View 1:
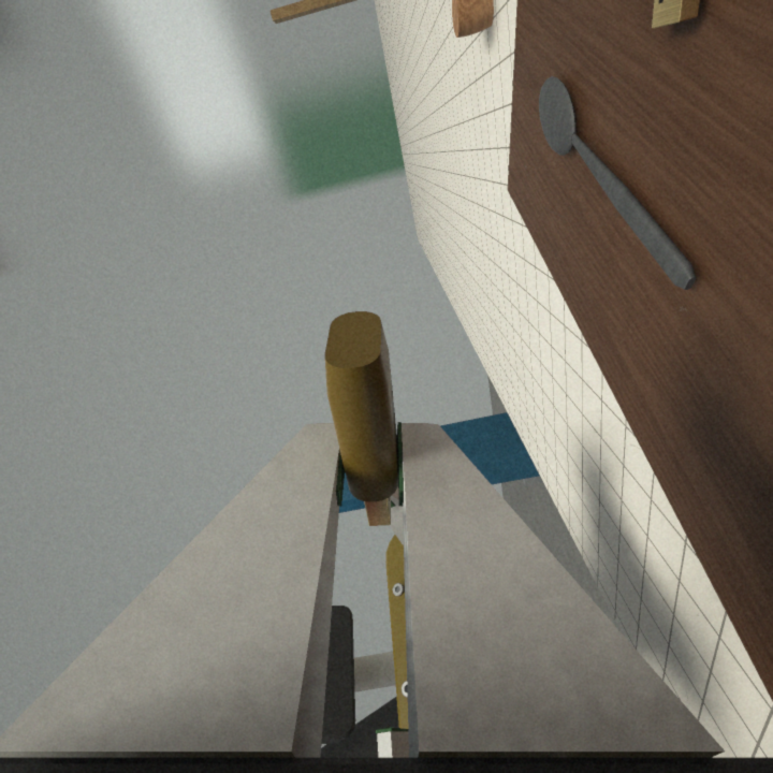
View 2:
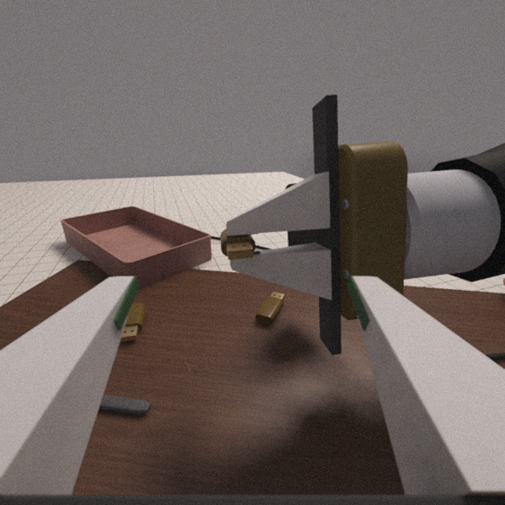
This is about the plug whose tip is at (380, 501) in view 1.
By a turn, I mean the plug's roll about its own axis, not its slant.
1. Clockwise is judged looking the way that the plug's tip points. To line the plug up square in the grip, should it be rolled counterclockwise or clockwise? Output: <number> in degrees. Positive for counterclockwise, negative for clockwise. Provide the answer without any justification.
0

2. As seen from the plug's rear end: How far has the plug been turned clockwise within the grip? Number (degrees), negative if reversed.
0
